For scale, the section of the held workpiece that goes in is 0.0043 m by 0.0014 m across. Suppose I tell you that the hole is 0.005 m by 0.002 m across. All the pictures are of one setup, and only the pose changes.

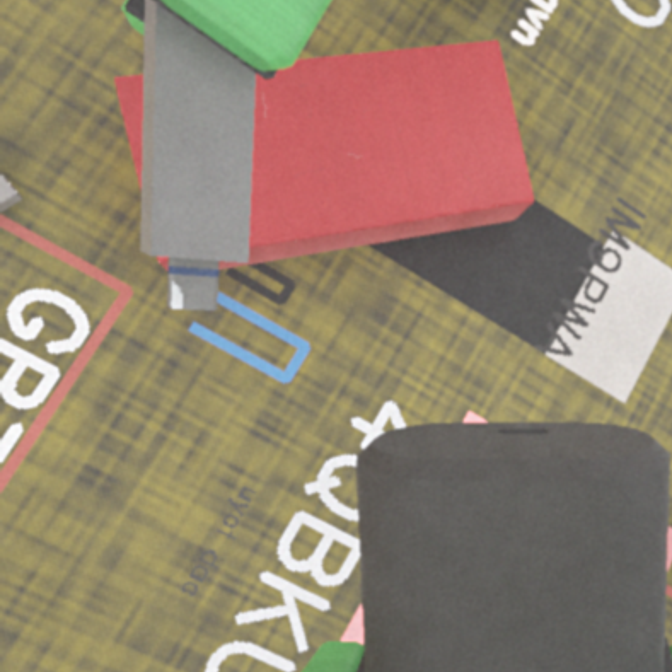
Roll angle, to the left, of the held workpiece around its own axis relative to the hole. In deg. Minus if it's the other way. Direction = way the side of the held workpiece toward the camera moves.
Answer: -34
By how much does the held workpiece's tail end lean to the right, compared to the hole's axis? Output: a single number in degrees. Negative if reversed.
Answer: 6

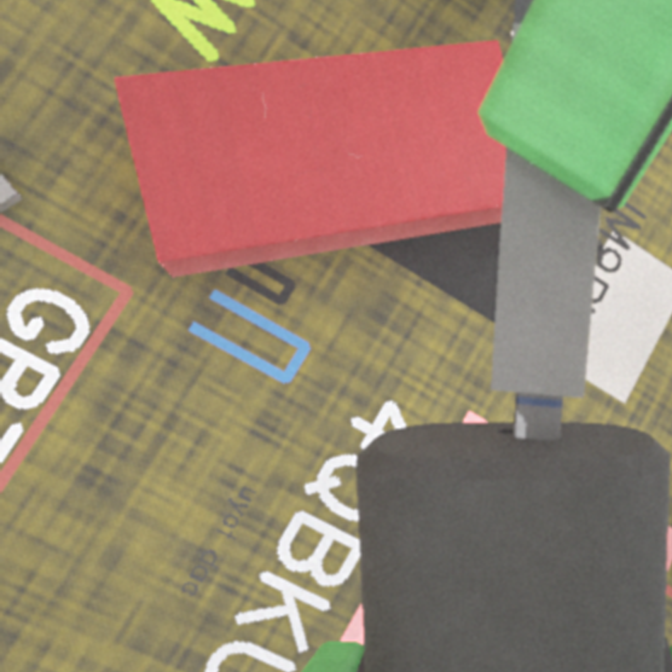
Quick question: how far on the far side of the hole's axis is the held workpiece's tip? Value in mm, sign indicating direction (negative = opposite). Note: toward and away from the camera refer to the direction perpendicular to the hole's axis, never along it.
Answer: -3.6
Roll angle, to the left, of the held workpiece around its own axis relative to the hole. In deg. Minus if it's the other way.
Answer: 4
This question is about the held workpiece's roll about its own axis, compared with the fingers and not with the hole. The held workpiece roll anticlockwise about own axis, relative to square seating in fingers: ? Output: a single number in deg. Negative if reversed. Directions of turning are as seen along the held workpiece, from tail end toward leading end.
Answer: 5
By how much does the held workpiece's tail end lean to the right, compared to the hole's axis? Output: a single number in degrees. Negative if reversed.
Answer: 4

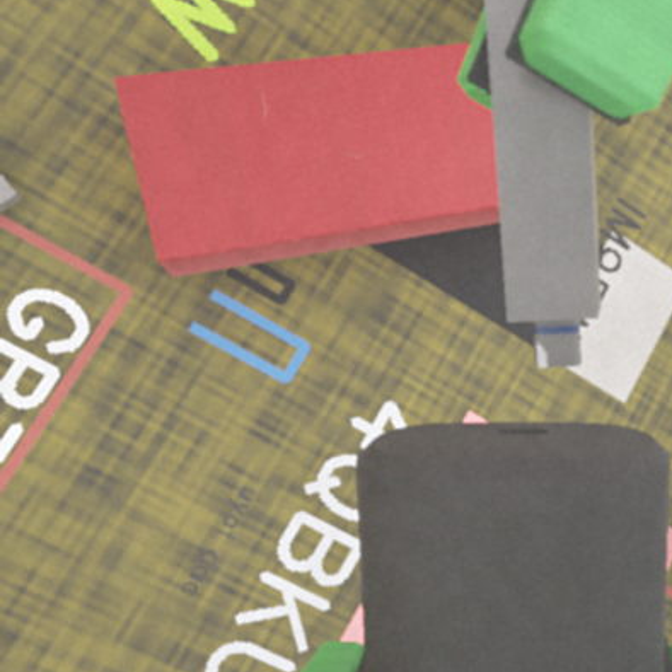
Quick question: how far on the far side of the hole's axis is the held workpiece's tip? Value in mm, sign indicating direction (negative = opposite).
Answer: -1.2
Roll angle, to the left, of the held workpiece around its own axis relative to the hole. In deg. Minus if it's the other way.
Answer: 6
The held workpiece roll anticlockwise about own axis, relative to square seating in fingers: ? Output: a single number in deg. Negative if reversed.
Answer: -28
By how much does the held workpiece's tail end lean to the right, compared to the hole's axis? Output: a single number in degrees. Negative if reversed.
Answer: -3

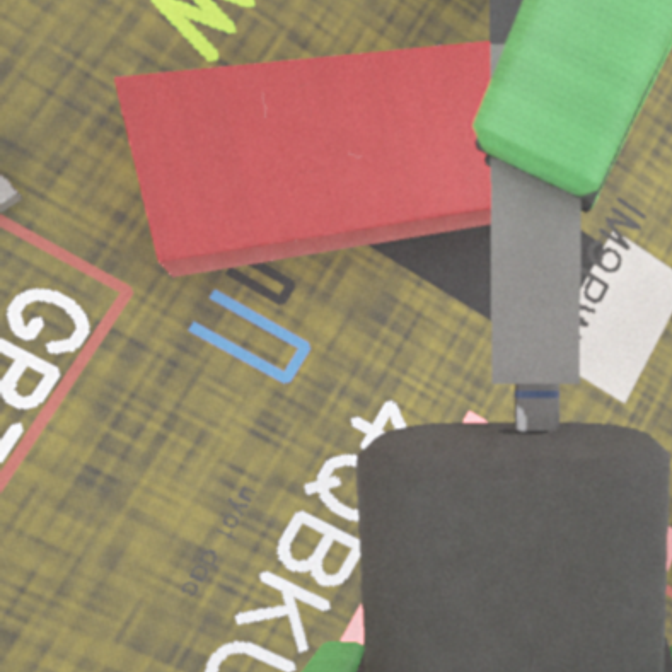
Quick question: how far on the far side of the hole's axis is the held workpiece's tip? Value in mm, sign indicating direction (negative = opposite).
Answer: 0.0
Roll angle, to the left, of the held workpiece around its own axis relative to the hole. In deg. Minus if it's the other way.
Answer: 1
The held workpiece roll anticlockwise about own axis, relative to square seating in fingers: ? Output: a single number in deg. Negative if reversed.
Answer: 0
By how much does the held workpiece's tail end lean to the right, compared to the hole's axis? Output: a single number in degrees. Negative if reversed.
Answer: 0

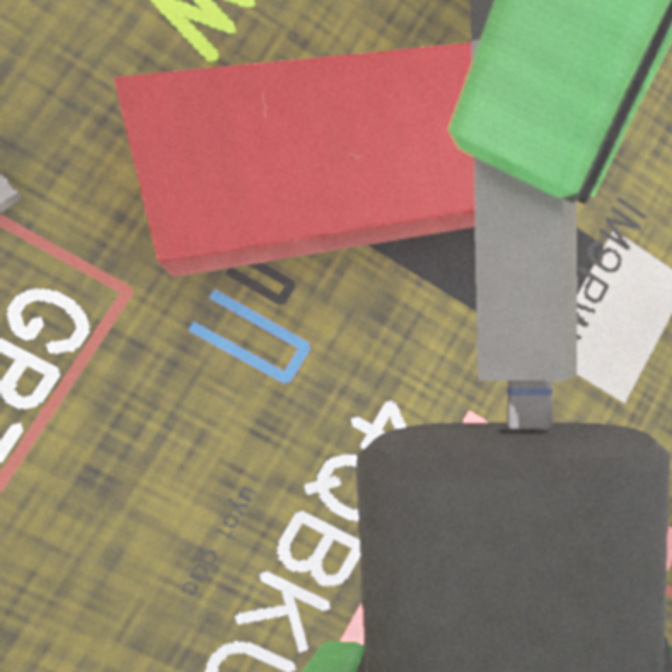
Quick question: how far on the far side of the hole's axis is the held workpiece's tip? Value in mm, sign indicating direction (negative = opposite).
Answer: -1.0
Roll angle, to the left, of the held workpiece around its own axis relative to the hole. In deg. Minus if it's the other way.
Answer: 12
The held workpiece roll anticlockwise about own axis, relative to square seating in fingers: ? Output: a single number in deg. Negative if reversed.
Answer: -4
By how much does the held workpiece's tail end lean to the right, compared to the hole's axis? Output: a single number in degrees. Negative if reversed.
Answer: -1

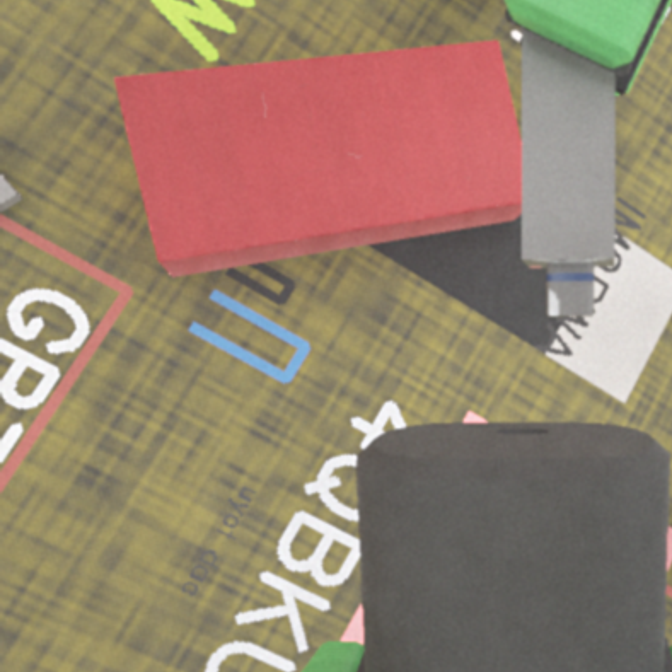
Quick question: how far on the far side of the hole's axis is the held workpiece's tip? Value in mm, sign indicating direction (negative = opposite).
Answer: -2.0
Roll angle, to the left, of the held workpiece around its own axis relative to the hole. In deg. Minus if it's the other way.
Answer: 5
